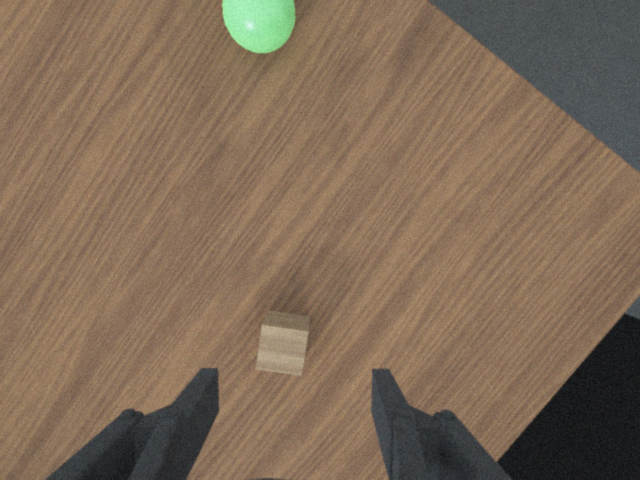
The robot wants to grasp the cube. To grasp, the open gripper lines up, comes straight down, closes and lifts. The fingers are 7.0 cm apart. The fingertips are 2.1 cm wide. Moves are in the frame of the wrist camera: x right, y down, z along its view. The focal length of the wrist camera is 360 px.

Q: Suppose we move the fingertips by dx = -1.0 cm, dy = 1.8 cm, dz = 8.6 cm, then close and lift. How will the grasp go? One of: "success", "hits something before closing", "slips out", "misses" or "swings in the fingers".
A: success

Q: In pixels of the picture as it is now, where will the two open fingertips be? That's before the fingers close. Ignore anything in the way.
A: [239, 365] and [339, 365]

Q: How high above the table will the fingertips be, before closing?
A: 1.3 cm

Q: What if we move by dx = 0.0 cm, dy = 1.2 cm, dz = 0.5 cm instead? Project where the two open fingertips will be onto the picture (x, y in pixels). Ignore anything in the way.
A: [221, 410] and [370, 410]

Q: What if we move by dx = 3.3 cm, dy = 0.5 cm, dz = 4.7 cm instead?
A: [297, 365] and [416, 365]

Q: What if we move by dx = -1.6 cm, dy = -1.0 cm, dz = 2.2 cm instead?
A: [199, 352] and [334, 353]
